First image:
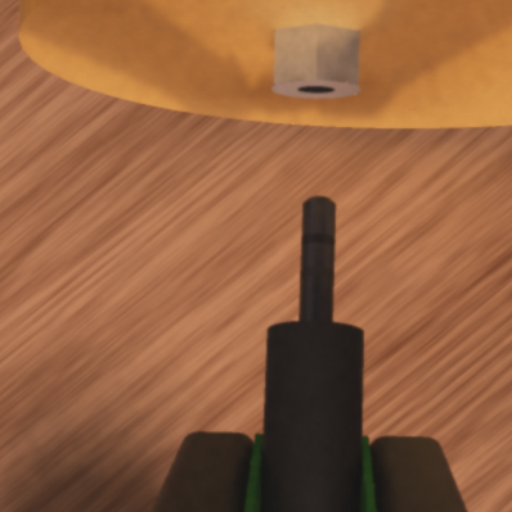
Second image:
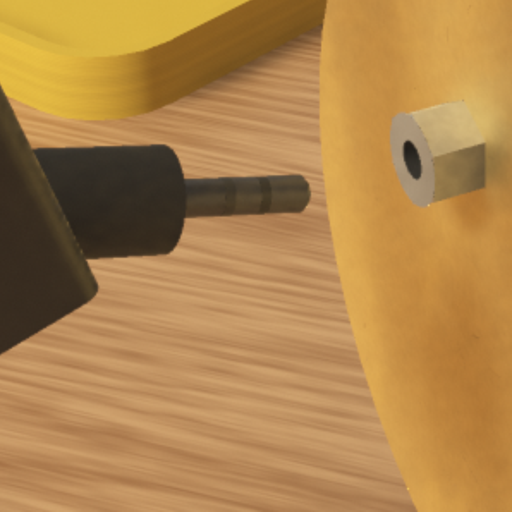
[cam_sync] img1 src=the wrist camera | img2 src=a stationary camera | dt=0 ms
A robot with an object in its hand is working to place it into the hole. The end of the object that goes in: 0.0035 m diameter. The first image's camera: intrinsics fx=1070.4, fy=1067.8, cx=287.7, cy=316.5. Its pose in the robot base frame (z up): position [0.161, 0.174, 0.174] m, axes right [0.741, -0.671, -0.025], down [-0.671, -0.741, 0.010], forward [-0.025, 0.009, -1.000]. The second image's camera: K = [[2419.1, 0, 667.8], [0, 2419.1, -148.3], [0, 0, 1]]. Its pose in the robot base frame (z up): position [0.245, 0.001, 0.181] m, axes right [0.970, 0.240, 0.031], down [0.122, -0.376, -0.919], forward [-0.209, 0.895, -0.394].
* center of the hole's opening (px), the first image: (316, 89)
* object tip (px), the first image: (319, 199)
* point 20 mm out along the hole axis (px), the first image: (312, 281)
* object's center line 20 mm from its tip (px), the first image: (313, 390)
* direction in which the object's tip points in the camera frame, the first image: [0.03, -0.97, 0.23]
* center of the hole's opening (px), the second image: (412, 159)
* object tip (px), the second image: (304, 193)
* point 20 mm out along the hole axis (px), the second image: (215, 215)
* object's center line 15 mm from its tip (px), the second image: (152, 200)
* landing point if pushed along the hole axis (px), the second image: (415, 161)
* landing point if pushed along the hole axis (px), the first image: (321, 89)

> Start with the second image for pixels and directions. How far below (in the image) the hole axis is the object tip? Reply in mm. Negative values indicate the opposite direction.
0.2

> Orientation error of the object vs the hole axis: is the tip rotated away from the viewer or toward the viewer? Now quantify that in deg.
7 degrees away

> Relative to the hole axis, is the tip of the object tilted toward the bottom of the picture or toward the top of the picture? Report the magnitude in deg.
12 degrees down

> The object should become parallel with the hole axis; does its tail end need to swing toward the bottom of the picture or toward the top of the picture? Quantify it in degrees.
12 degrees down

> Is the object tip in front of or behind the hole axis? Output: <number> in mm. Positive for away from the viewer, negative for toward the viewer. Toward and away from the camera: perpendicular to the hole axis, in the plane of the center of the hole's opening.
-0.5
